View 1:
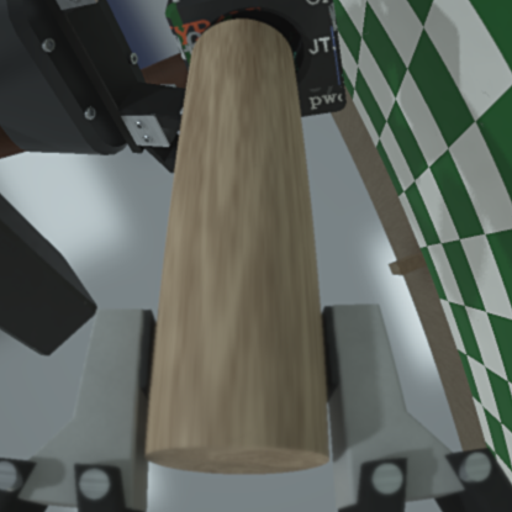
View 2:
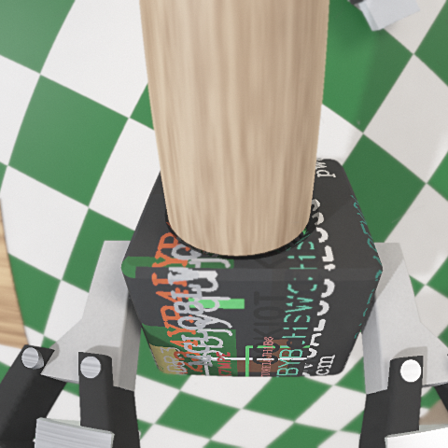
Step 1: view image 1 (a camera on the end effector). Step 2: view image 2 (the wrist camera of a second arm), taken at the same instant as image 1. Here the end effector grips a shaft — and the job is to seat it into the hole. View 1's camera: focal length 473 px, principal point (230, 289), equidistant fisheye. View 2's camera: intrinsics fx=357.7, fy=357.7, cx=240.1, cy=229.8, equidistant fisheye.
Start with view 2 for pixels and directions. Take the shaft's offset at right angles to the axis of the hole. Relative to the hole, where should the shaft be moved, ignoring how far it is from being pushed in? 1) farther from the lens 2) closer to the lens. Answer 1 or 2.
1

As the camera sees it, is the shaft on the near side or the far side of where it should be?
the near side

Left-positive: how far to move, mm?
-0.6 mm

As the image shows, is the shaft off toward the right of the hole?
No
